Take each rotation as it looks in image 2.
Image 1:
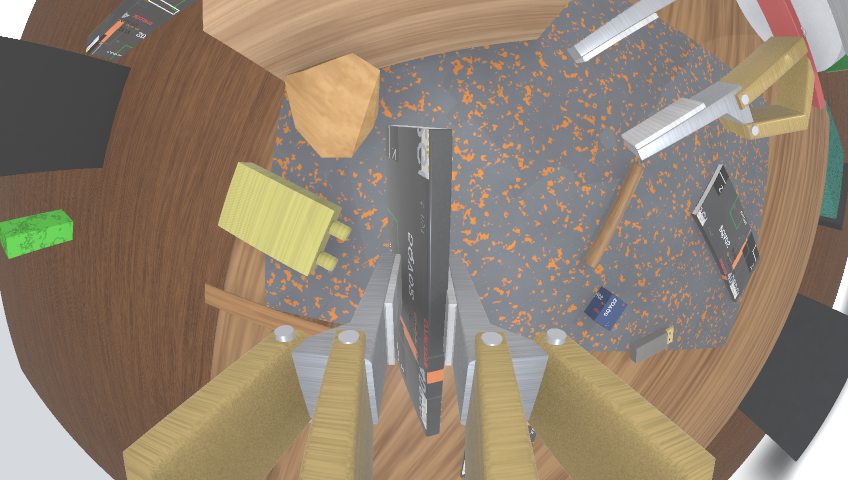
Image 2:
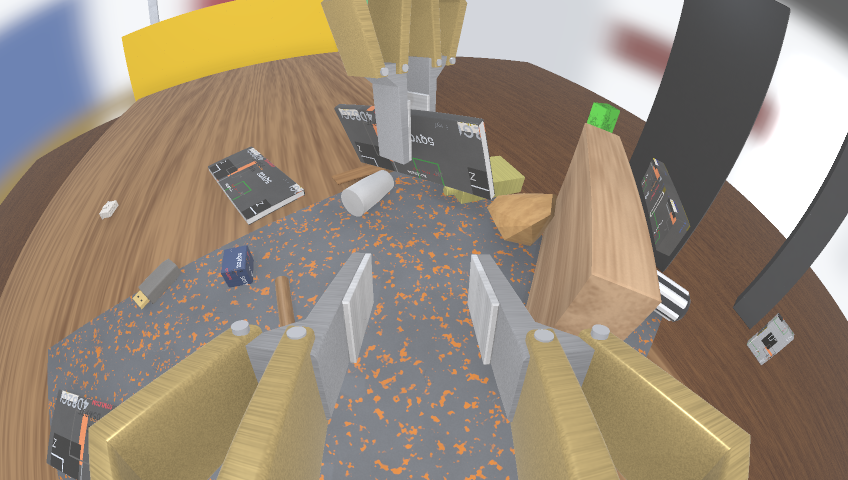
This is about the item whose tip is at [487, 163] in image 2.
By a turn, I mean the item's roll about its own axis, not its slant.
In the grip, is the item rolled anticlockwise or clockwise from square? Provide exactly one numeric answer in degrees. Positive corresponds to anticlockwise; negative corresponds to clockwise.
18
